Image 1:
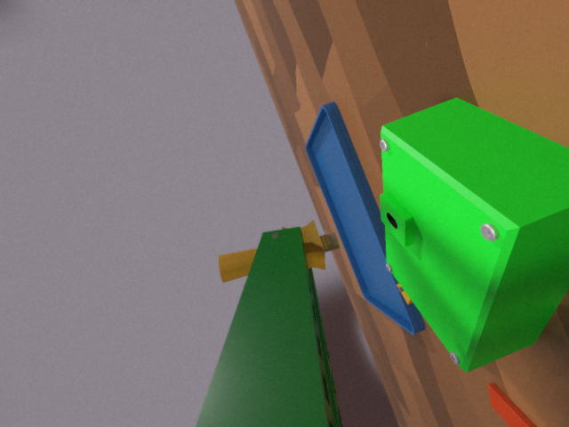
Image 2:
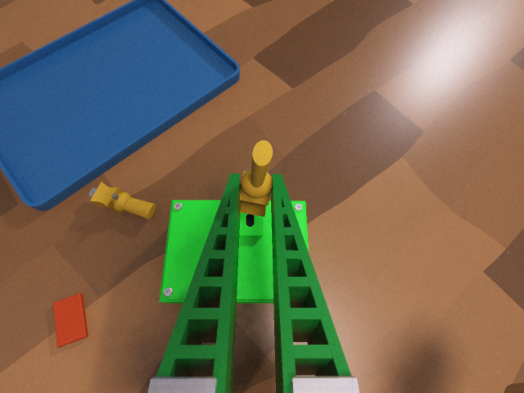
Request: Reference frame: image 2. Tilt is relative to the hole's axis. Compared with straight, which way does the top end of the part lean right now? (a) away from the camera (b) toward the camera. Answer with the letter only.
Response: a
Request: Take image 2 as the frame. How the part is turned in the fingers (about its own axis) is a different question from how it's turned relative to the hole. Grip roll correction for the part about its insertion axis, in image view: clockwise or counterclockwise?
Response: counterclockwise
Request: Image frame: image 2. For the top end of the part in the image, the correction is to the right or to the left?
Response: left
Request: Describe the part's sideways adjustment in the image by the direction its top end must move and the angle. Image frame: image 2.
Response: Left, 6°
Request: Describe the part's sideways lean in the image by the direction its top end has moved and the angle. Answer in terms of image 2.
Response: Right, 6°
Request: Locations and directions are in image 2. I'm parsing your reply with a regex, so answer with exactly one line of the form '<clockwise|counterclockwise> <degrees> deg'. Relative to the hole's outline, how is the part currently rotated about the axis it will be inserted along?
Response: clockwise 9 deg
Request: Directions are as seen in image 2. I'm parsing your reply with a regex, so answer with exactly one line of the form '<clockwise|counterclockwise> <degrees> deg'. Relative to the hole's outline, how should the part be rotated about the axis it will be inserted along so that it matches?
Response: counterclockwise 9 deg
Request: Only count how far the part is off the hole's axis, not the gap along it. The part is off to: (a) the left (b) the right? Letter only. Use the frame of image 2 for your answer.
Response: b
